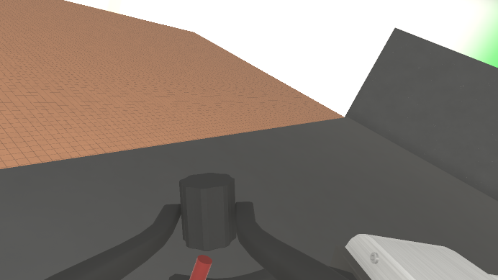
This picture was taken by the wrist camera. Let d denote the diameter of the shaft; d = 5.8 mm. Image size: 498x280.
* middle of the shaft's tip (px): (204, 259)
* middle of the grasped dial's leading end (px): (209, 238)
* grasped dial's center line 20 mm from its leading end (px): (207, 187)
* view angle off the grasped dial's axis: 63 deg
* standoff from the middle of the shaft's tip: 7 mm
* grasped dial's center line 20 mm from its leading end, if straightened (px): (227, 189)
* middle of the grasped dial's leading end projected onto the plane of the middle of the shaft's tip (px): (203, 255)
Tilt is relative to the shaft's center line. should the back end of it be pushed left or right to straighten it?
right
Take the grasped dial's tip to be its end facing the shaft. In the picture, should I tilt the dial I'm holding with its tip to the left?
Yes
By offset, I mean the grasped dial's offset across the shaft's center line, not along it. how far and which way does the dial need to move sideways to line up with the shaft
1 mm right
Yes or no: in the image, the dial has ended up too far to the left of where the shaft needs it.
Yes
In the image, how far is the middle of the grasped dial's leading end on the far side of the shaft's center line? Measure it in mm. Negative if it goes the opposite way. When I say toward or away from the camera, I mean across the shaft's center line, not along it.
3
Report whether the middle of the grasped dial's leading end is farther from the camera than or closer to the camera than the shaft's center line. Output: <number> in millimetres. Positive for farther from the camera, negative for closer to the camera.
3
